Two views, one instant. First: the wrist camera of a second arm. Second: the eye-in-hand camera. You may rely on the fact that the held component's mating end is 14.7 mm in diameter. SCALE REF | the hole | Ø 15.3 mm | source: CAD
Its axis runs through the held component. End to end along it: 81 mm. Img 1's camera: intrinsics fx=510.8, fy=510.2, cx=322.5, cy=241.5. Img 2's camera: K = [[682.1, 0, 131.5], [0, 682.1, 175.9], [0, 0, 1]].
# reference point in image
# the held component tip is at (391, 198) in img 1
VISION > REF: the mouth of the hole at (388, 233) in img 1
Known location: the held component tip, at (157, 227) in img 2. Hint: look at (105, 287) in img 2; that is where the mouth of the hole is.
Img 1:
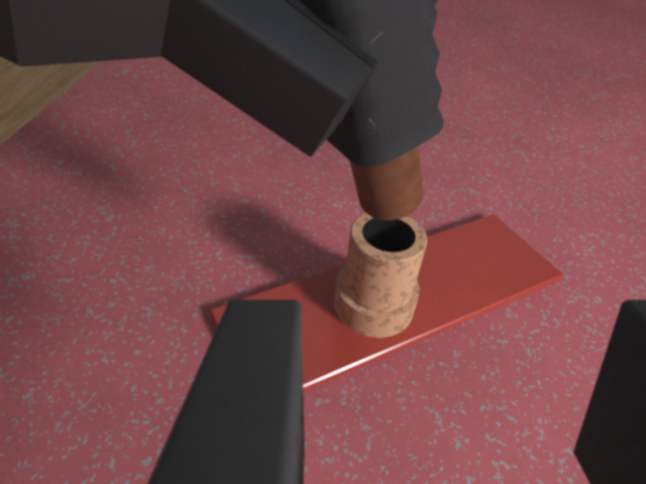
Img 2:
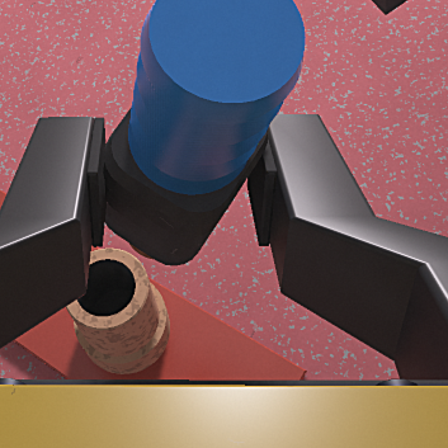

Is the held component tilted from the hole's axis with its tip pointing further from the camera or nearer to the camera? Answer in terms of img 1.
further
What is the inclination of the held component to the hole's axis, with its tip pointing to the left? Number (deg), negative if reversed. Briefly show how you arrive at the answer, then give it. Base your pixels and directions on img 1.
Tip at (391, 198)
30 mm back along its center line: (371, 82)
If it were straight, that would be at (417, 72)
The difference has a component of 42.1 px to the left
At about 5.37 px/mm, that's 42.1 / 5.37 = 7.8 mm
Its rear end leans asin(7.8 / 30) = 15° that way, so its tip points to the right
Final answer: -15
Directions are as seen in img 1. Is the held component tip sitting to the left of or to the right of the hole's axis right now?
left
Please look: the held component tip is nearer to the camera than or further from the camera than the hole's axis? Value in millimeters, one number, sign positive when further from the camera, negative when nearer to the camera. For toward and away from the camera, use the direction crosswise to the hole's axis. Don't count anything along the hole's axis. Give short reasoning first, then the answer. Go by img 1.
Img 1: tip at (391, 198), hole at (388, 233)
Img 2: tip at (157, 227), hole at (105, 287)
Let g be the gap along the axis, d the offset away from img 1's camera, and s the offset to the right in img 1
s ≈ -1.2 mm
In img 1 it looks 8.1 mm out along the axis: 0.76 g + 0.65 d = 8.1
In img 2 it looks 15.8 mm across the axis (right is positive): -0.98 d + 0.2 s = 15.8
Solving: g = 24.7 mm, d = -16.4 mm
Final answer: -16.4
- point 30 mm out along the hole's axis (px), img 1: (408, 142)
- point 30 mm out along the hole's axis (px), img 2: (78, 232)
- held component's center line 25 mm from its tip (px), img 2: (170, 192)
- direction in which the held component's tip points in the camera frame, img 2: [-0.06, 0.33, 0.94]
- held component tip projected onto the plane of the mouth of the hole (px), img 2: (169, 272)
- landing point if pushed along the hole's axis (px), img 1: (376, 272)
